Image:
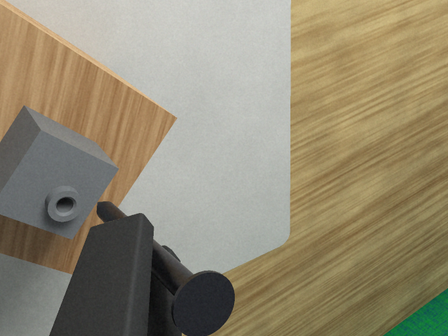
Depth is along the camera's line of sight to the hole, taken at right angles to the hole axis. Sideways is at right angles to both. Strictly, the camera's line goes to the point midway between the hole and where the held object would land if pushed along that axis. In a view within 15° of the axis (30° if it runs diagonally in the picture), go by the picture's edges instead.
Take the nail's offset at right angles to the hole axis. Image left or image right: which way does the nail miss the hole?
Image right

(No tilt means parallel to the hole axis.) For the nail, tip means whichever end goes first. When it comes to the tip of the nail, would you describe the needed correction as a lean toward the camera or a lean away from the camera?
Toward

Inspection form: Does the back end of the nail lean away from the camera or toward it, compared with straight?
The back end leans 13.5° toward the camera.

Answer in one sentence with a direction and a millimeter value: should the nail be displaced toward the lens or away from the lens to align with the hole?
It should be displaced 11.6 mm away from the lens.

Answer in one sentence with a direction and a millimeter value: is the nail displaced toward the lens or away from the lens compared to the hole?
It is displaced 11.6 mm toward the lens.

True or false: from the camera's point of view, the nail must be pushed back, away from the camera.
True
